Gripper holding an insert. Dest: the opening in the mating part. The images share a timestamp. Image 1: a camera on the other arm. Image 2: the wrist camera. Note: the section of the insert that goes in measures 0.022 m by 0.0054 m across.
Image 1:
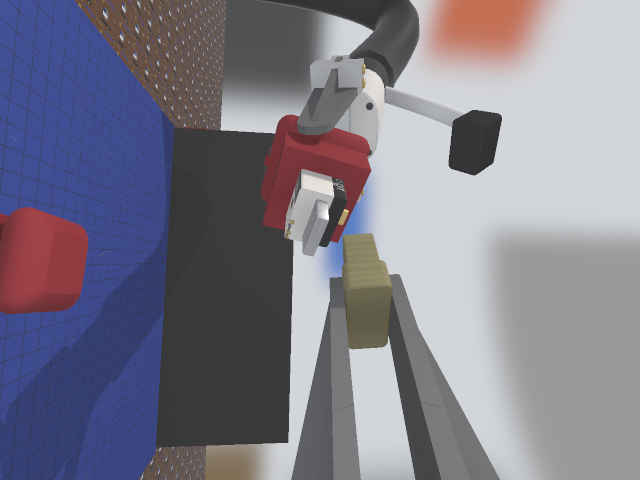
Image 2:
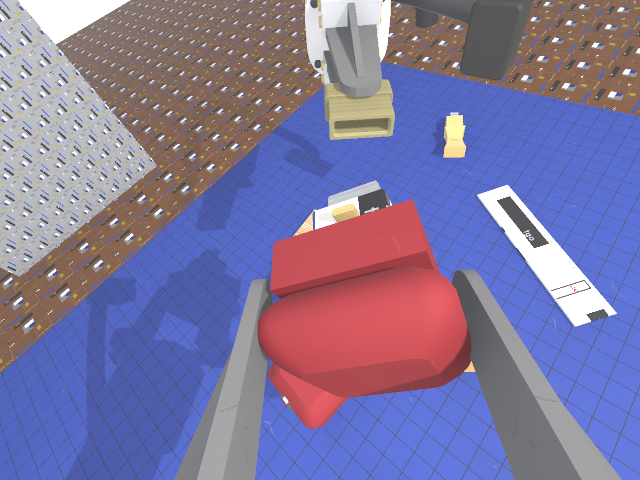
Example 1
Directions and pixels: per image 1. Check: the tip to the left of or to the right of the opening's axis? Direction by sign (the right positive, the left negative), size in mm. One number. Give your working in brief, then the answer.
Tip at (315, 238), opening at (357, 263)
Gap along the axis ≈ 22.6 mm
Pushed straight in, it lands at (316, 275)
Its miss has a component of 42.3 px to the left
Scale that way ≈ 2.7 px/mm
Offset = 42.3 / 2.7 = 15.7 mm
Answer: -15.7
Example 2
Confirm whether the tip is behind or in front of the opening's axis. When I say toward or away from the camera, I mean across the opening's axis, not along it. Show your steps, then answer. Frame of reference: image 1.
Image 1: tip at (315, 238), opening at (357, 263)
Image 2: tip at (353, 192), opening at (361, 127)
Let g be the gap along the axis, d the offset away from image 1's camera, and s the offset to the right in image 1
s ≈ -15.7 mm
In image 1 it looks 13.6 mm out along the axis: 0.69 g - 0.72 d - 0.07 s = 13.6
In image 2 it looks -7.5 mm across the axis (right is positive): -0.98 d + 0.22 s = -7.5
Solving: g = 22.4 mm, d = 4.1 mm
Answer: behind
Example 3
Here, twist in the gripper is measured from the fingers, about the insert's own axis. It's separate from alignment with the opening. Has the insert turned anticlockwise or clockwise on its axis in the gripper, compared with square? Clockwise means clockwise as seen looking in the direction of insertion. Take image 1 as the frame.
anticlockwise
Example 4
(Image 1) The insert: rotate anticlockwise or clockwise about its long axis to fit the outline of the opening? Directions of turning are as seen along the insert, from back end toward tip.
clockwise
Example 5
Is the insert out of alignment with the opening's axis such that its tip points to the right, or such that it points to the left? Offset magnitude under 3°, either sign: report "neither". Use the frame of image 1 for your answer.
neither
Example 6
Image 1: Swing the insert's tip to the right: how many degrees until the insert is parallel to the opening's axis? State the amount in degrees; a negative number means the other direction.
0
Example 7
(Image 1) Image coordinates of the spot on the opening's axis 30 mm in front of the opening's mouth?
(349, 216)
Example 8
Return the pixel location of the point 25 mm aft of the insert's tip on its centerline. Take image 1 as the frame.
(314, 206)
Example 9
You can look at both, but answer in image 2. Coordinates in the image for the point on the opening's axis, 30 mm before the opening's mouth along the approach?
(369, 176)
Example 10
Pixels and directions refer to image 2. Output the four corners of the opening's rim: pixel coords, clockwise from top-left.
(334, 123), (389, 119), (387, 131), (334, 135)
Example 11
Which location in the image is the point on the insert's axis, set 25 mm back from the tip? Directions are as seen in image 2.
(359, 240)
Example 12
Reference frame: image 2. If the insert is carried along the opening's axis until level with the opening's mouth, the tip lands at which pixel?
(349, 157)
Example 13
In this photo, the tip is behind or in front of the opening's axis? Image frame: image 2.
behind
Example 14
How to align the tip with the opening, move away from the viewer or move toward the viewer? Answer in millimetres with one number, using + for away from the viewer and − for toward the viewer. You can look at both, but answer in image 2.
-14.7
